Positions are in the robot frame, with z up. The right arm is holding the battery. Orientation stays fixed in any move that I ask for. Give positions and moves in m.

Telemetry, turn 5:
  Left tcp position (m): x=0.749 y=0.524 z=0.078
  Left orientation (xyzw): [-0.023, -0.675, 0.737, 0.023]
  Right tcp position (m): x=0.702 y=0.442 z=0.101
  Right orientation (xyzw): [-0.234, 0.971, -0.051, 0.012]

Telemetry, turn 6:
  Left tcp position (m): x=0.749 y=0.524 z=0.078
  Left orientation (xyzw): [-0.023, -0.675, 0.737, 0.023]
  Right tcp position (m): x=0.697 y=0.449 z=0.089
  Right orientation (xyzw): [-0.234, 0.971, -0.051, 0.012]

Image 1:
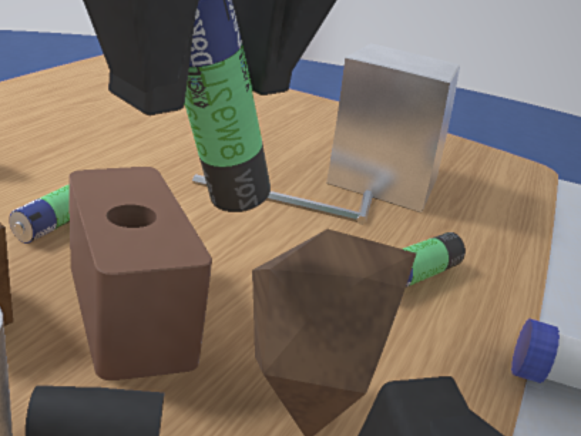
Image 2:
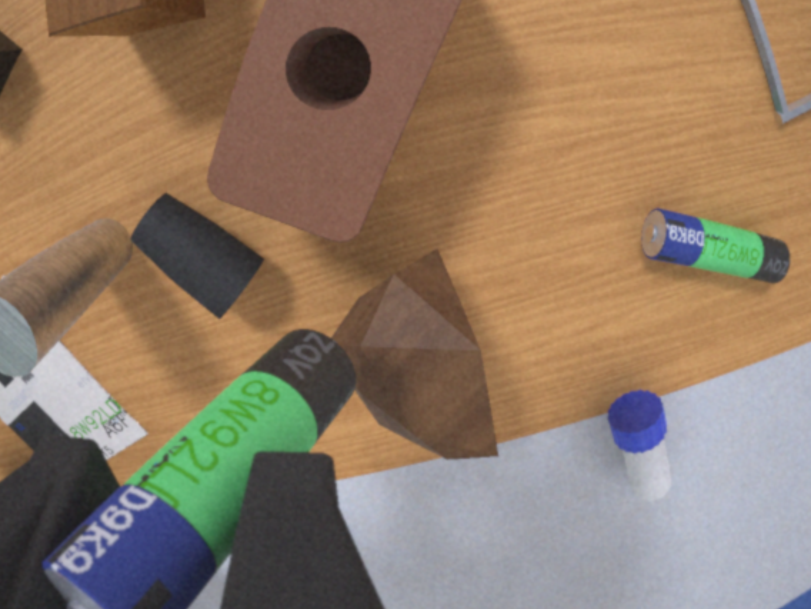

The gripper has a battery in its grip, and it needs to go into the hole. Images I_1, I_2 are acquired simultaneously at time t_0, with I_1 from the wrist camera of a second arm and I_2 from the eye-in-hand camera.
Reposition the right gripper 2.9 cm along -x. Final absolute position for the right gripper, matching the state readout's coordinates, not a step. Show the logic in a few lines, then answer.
Now at x=0.697 y=0.449 z=0.089
Move by x=-0.029 y=0.000 z=0.000
x: 0.697 - 0.029 = 0.668
y: 0.449 + 0.000 = 0.449
z: 0.089 + 0.000 = 0.089
Answer: x=0.668 y=0.449 z=0.089
